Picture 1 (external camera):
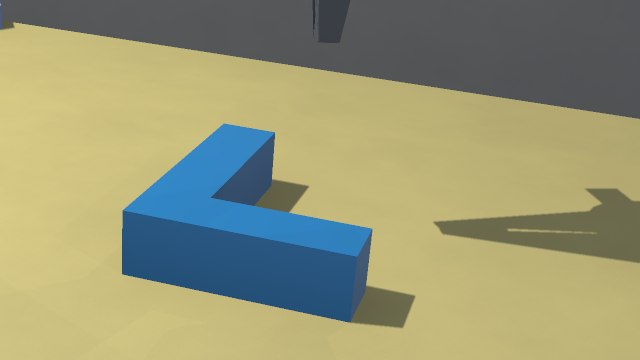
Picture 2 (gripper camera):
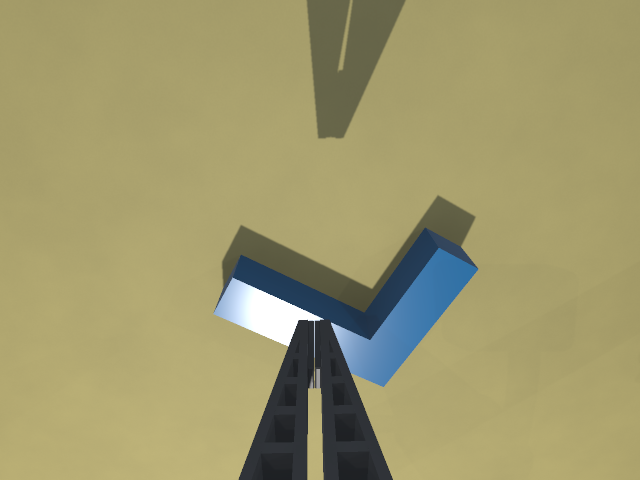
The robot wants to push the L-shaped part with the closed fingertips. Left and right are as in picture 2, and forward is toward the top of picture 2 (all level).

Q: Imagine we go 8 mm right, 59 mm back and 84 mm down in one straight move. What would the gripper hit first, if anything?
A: The L-shaped part
